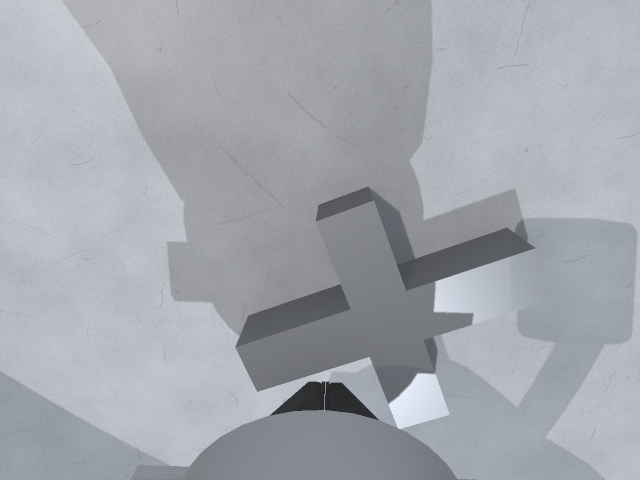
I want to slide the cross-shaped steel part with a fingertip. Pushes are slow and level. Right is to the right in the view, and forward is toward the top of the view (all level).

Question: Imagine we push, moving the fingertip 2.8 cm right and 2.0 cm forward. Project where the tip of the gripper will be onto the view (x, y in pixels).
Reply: (402, 343)

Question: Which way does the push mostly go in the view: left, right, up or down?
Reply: right

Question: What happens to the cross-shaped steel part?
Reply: It slides, and turns counterclockwise by about 20° (seen from above).
